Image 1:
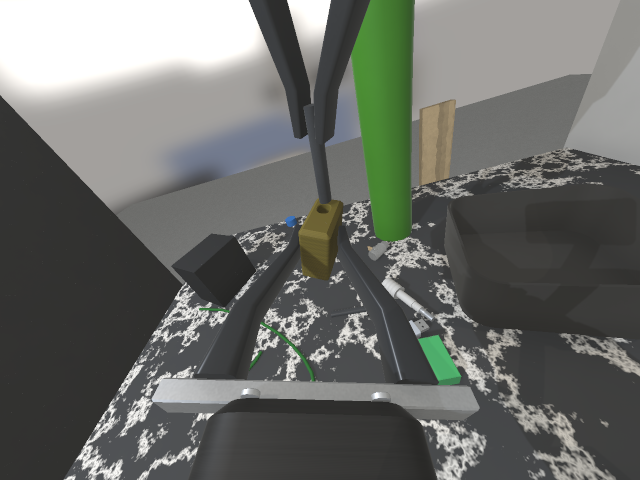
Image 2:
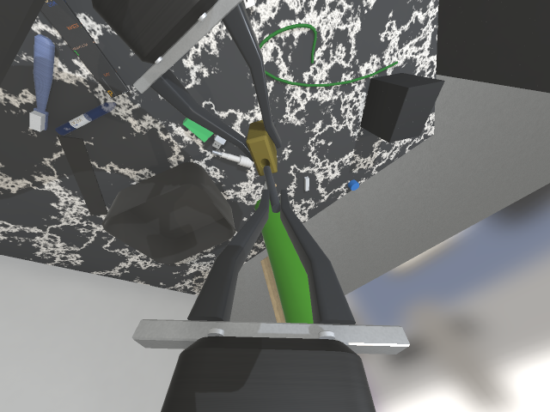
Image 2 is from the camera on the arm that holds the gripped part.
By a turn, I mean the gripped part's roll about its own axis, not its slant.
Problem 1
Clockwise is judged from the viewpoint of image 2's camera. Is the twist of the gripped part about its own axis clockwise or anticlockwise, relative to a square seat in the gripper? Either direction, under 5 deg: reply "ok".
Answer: ok
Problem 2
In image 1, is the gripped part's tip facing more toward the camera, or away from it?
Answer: away
